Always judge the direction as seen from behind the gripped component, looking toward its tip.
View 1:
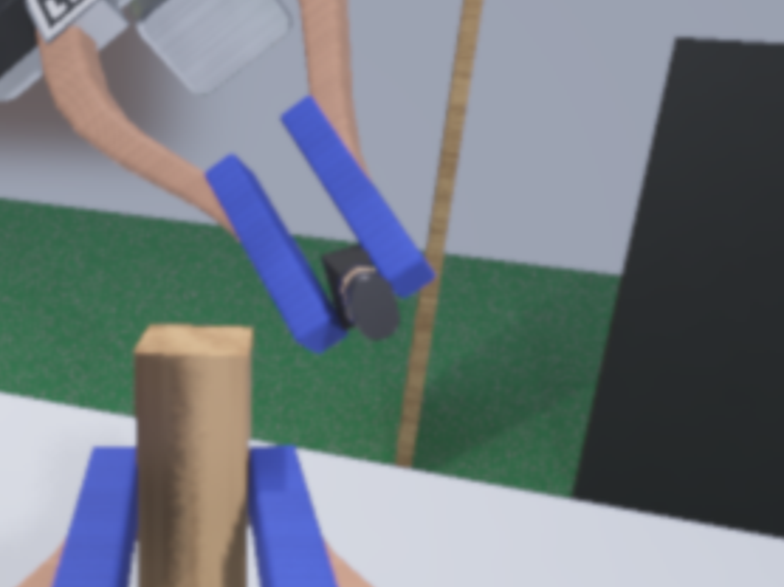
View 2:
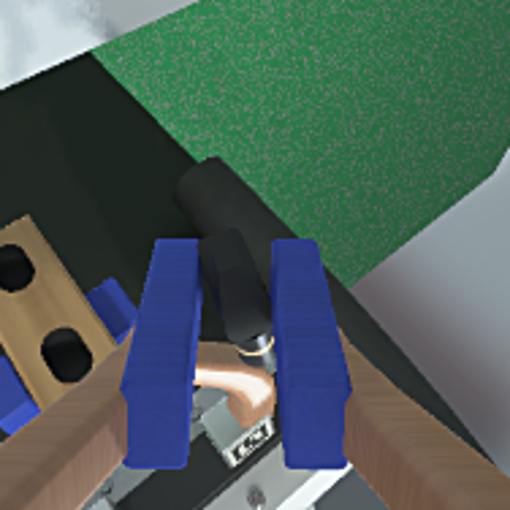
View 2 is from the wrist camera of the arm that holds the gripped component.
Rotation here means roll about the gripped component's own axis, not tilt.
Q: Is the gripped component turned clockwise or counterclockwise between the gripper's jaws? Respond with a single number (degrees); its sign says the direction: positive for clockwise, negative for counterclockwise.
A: -20
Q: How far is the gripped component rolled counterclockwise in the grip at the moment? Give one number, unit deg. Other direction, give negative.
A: +20
